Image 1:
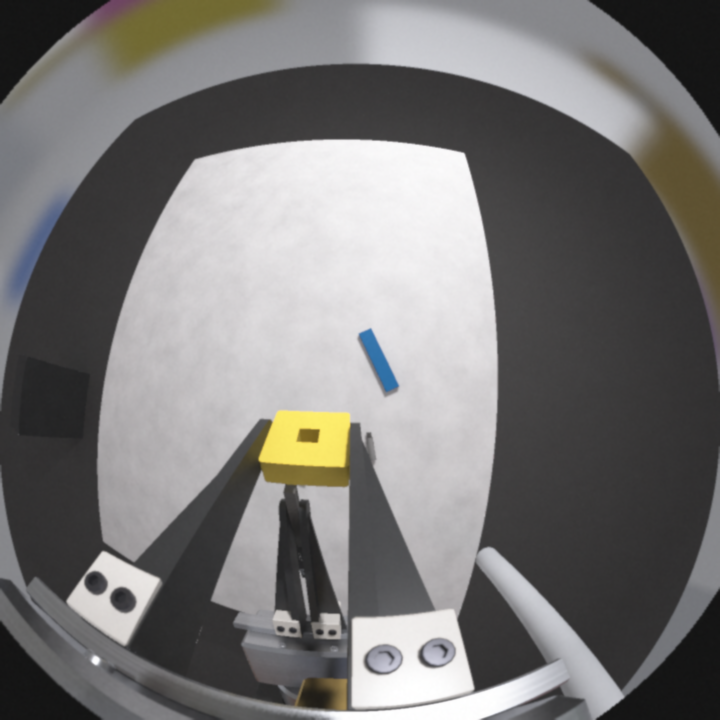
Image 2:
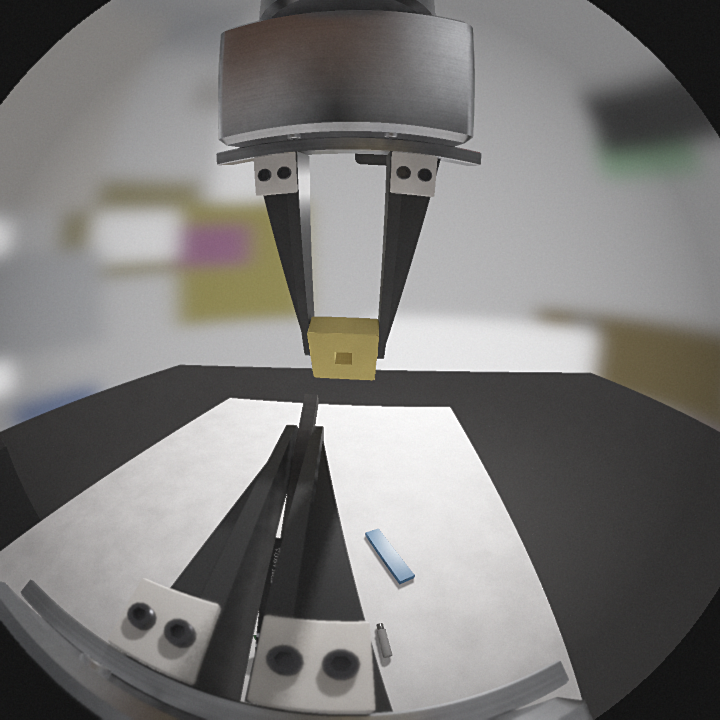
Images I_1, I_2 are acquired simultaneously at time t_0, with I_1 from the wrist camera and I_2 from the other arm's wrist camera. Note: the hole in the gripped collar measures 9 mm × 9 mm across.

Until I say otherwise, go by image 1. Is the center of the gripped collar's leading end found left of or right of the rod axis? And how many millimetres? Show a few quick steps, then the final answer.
Leading end at [310, 456], rod at [289, 488]
Gap along the axis ≈ 25.2 mm
Pushed straight on, it lands at [314, 490]
Its miss has a component of 23.6 px right
Scale that way ≈ 1.96 px/mm
Offset = 23.6 / 1.96 = 12.0 mm
Answer: 12.0 mm right

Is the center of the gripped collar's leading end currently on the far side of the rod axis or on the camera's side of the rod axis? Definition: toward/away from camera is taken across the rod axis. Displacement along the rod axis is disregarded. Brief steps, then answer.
Image 1: leading end at [310, 456], rod at [289, 488]
Image 2: leading end at [343, 358], rod at [312, 398]
Let g be the gap along the axis, d the offset away from image 1's camera, and s the offset to the right in image 1
s ≈ 12.1 mm
In image 1 it looks 12.5 mm out along the axis: 0.63 g + 0.77 d - 0.05 s = 12.5
In image 2 it looks 22.8 mm out along the axis: 0.84 g - 0.54 d - 0.03 s = 22.8
Solving: g = 25.2 mm, d = -3.6 mm
Answer: Camera's side

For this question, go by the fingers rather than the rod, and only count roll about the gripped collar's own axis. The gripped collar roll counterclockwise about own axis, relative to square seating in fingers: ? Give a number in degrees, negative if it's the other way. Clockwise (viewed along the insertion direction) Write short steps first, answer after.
Across its leading end, its midline runs from [273, 453] to [349, 457]
Square in the fingers, that would run from [273, 453] to [349, 457]
So it's rolled about 0°
Answer: 0

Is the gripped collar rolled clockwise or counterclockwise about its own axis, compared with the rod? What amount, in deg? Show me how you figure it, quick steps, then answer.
Across its leading end, its midline runs from [273, 453] to [349, 457]
Matched to the rod, that would run from [273, 453] to [349, 458]
So it's rolled about 1° counterclockwise
Answer: 1° counterclockwise

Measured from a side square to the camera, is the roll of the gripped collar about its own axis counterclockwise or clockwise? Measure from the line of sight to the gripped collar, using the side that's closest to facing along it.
Clockwise
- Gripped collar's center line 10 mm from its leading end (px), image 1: [308, 439]
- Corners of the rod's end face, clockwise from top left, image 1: [285, 483], [296, 484], [294, 493], [283, 492]
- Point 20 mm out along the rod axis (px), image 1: [284, 461]
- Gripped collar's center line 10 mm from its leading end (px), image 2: [344, 344]
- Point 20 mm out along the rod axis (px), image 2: [317, 365]
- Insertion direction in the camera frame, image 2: [-0.06, 0.75, -0.66]
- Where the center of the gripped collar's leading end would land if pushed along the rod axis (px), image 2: [339, 399]
